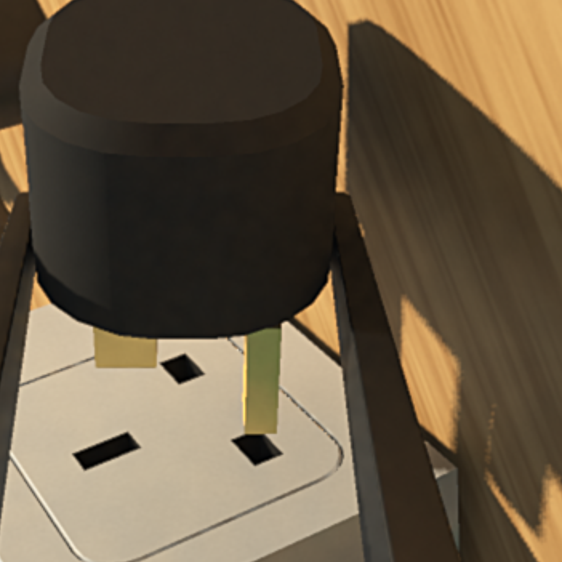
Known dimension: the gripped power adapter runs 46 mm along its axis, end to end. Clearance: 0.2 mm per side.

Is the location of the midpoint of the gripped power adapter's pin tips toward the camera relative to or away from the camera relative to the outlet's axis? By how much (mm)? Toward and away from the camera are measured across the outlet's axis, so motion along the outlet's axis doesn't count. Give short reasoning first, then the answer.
Tip at (183, 360), outlet at (156, 430)
Gap along the axis ≈ 11.7 mm
Pushed straight in, it lands at (193, 431)
Its miss has a component of 6.4 px toward the camera
Scale that way ≈ 4.5 px/mm
Offset = 6.4 / 4.5 = 1.4 mm
Final answer: toward, 1.4 mm

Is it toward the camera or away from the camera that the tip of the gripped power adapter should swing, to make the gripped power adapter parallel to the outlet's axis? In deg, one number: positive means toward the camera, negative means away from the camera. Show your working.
Tip at (183, 360)
30 mm back along its center line: (182, 169)
If it were straight, that would be at (155, 155)
The difference has a component of 14.0 px toward the camera
At about 3.65 px/mm, that's 14.0 / 3.65 = 3.8 mm
Its back end leans asin(3.8 / 30) = 7° that way, so its tip points away from the camera
Final answer: 7

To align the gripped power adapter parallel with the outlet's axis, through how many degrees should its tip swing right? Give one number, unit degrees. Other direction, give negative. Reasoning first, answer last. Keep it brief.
Tip at (183, 360)
30 mm back along its center line: (182, 169)
If it were straight, that would be at (155, 155)
The difference has a component of 23.9 px right
At about 8.36 px/mm, that's 23.9 / 8.36 = 2.9 mm
Its back end leans asin(2.9 / 30) = 6° that way, so its tip points left
Final answer: 6

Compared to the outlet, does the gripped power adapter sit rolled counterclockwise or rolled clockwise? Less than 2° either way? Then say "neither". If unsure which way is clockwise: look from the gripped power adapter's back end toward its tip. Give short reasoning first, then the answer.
Across its tip, its midline runs from (96, 360) to (271, 360)
Matched to the outlet, that would run from (104, 388) to (259, 334)
So it's rolled about 28° clockwise
Final answer: clockwise
